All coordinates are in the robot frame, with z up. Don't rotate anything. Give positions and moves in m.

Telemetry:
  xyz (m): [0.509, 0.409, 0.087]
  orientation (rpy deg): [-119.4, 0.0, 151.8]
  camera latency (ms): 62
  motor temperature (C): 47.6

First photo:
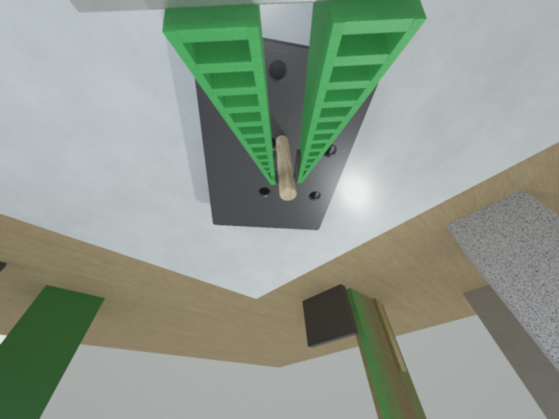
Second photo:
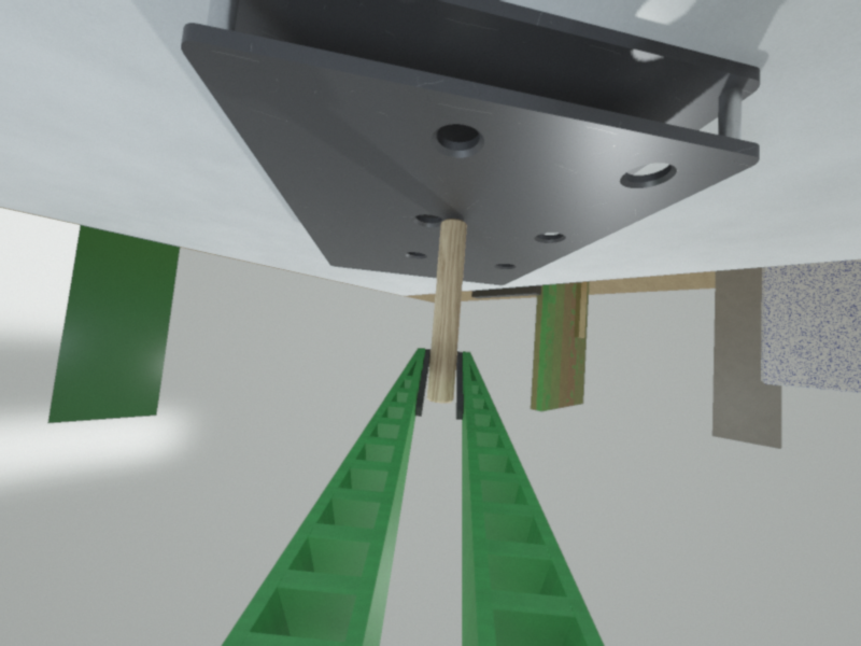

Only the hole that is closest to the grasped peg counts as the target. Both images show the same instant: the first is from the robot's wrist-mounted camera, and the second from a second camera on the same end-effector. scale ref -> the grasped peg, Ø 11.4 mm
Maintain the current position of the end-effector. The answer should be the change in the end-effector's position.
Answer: [0.000, 0.000, 0.000]
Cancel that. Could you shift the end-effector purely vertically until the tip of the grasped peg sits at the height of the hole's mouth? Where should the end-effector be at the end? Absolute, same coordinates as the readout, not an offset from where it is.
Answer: [0.509, 0.409, 0.086]
